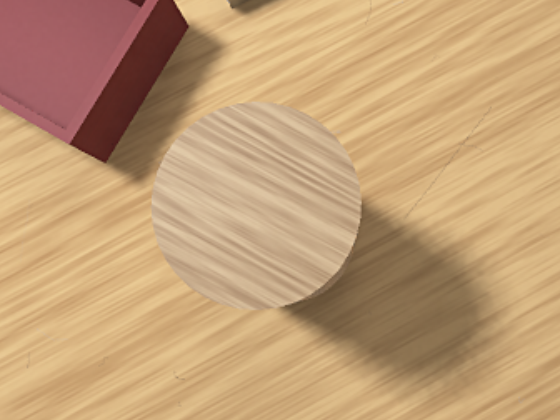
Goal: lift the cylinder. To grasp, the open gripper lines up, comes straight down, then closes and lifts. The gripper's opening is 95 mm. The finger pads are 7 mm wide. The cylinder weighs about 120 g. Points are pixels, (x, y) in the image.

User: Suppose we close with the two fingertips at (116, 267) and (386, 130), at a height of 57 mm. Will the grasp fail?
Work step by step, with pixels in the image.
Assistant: Way in: clear.
The fingers overlap it by 26 mm from their tips.
Width at the pads: 55 mm
Once gripped, the pads press on it head-on.
Weight: about 120 g
Center of mass: (276, 223), 8 mm horizontally from the middle of where it's gripped
The pads can hold that.
Answer: No
